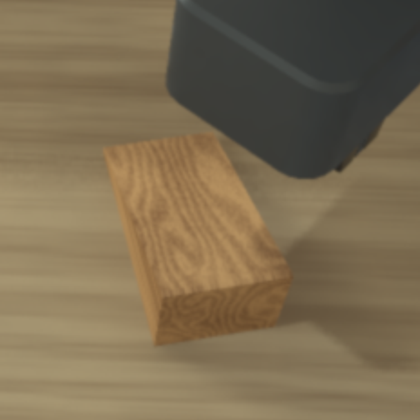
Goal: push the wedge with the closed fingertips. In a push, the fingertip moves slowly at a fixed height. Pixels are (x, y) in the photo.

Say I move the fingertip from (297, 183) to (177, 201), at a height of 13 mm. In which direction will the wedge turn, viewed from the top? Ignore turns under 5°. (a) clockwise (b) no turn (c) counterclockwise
c
